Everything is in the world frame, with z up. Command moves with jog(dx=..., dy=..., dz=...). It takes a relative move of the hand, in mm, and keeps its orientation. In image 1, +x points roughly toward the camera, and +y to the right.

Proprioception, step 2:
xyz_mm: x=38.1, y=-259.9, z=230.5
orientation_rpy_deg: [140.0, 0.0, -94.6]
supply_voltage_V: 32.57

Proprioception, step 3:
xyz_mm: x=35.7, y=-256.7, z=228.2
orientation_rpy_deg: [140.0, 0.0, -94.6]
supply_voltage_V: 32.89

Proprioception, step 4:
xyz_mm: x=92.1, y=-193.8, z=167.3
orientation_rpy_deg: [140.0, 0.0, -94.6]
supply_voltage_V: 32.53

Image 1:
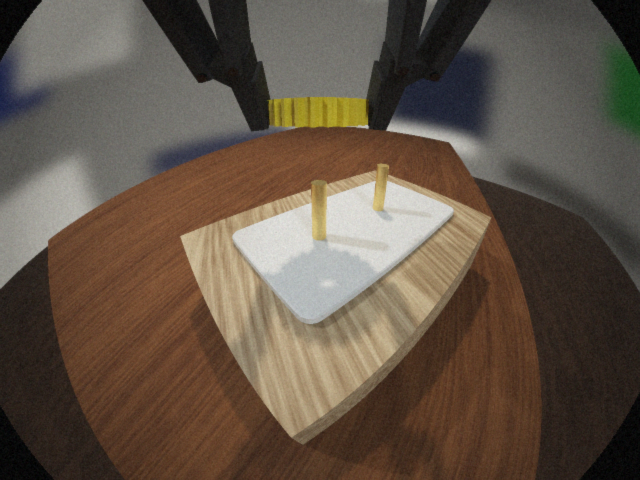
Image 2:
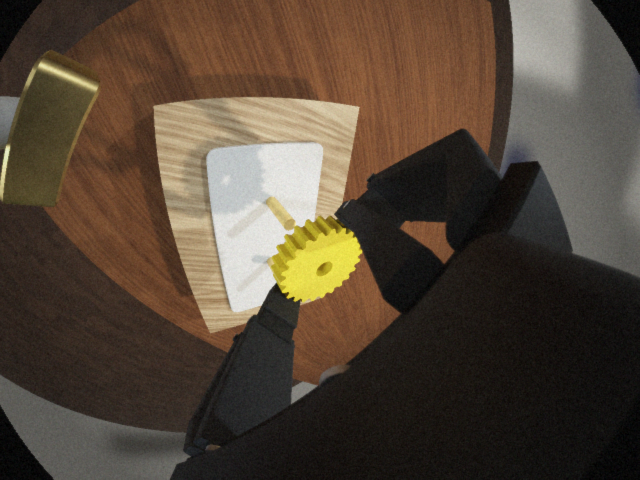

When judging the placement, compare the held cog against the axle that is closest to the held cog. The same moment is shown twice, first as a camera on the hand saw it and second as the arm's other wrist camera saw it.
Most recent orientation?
[140.0, 0.0, -94.6]
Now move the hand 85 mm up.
jog(dx=0.0, dy=0.0, dz=85.0)
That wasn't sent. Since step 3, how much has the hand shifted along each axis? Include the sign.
x=56.4, y=62.9, z=-60.9
